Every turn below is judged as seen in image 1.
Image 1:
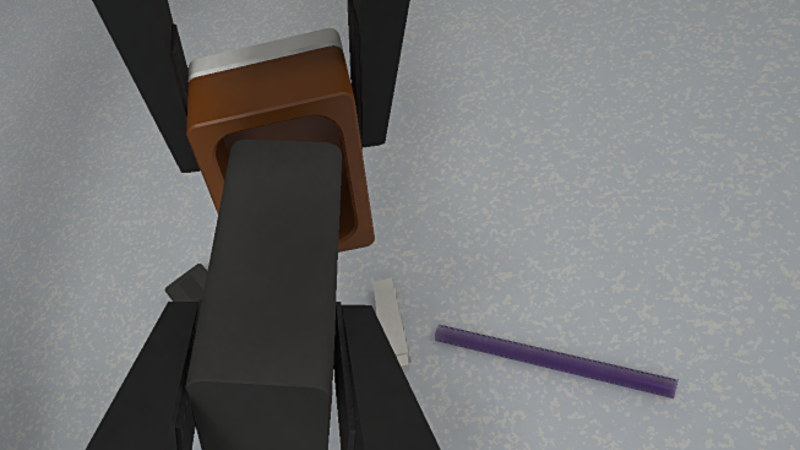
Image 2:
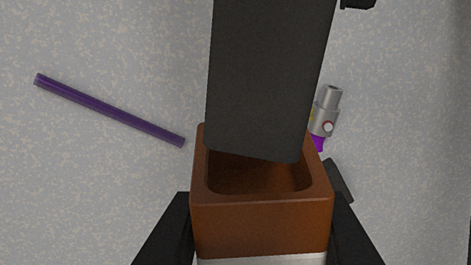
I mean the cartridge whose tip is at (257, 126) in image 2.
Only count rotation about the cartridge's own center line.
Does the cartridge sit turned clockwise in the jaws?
no
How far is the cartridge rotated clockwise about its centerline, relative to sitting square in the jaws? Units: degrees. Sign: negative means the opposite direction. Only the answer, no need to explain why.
-2
